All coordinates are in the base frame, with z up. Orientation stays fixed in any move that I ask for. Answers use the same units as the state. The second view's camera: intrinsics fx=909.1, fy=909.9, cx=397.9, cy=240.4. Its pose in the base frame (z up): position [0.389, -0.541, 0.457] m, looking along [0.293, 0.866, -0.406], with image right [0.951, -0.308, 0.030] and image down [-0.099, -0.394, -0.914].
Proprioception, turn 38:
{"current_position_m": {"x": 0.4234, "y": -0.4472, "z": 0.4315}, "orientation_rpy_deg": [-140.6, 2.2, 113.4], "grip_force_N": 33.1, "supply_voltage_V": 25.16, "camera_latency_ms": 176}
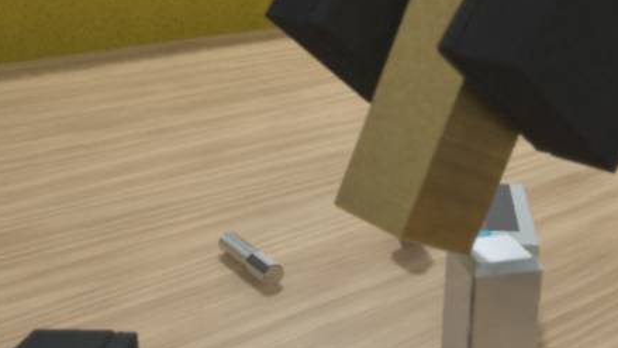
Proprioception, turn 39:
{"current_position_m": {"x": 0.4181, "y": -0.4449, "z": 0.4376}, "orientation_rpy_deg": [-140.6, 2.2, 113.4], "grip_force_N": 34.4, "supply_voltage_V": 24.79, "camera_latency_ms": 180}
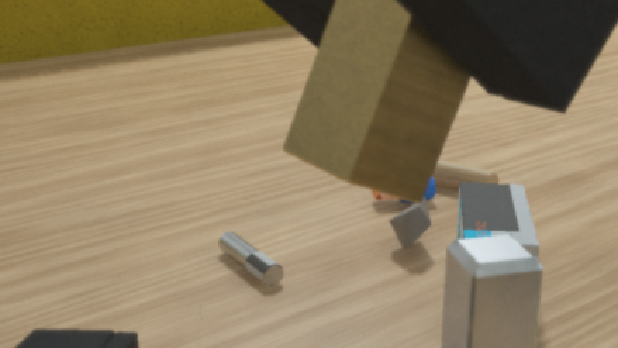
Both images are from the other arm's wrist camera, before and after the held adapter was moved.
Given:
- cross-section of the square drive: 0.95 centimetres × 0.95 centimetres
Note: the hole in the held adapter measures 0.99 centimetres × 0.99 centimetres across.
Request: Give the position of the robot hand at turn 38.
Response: {"x": 0.4234, "y": -0.4472, "z": 0.4315}

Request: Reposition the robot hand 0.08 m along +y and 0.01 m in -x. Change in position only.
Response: {"x": -0.0100, "y": 0.0800, "z": 0.0000}
